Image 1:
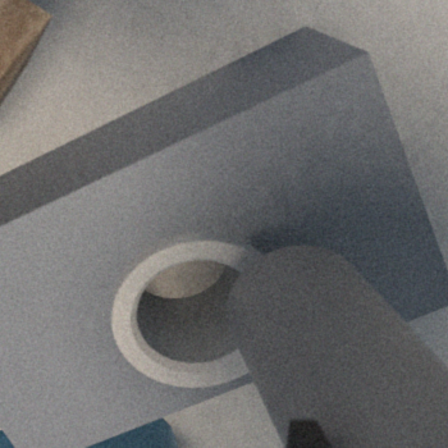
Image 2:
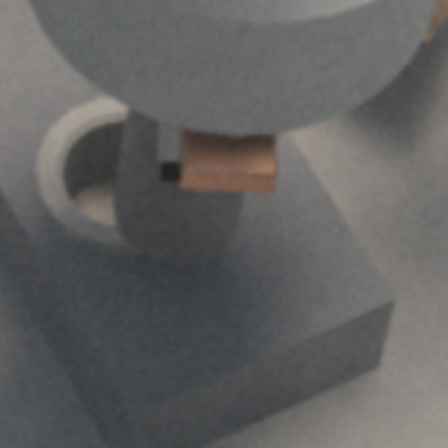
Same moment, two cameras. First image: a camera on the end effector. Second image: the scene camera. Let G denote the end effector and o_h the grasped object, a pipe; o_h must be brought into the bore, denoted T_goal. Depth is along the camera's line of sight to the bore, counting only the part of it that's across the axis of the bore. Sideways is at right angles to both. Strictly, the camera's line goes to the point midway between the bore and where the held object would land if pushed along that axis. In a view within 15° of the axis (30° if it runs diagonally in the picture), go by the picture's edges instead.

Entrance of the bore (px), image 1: [199, 317]
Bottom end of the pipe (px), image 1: [294, 306]
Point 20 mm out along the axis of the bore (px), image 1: [223, 388]
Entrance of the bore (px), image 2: [125, 170]
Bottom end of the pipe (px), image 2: [176, 208]
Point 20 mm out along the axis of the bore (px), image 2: [129, 117]
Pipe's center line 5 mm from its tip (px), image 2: [178, 195]
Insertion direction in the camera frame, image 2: [-0.06, 0.50, 0.87]
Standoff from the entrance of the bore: 10 mm
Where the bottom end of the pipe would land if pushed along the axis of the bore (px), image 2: [173, 233]
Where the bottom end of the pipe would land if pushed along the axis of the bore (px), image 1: [276, 277]
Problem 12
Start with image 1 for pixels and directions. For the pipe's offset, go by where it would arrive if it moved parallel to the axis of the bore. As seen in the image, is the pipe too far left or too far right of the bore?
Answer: Too far right
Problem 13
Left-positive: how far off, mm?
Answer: -18 mm
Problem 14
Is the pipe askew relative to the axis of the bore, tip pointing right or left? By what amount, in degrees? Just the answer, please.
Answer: Left, 1.8 degrees
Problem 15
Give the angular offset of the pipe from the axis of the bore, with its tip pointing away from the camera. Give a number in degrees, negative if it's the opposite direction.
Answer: 1.7
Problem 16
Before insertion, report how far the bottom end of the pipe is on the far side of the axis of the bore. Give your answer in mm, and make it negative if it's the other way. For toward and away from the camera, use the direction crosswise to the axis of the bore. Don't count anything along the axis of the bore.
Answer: -2
